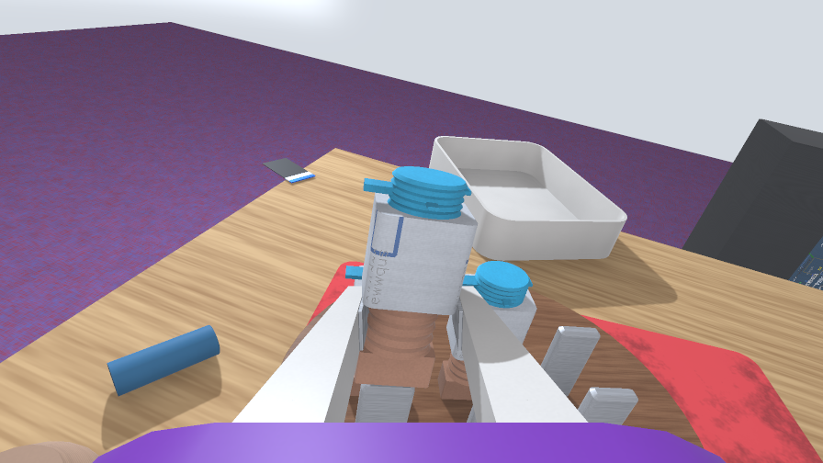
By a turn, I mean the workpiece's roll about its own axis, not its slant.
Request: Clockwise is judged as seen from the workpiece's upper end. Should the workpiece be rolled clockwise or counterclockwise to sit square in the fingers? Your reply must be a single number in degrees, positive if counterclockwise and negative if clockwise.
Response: -6.3

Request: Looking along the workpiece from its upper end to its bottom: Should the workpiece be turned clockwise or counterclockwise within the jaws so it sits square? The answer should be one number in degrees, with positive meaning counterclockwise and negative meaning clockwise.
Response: -6.3

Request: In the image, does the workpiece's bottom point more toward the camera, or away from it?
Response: Away
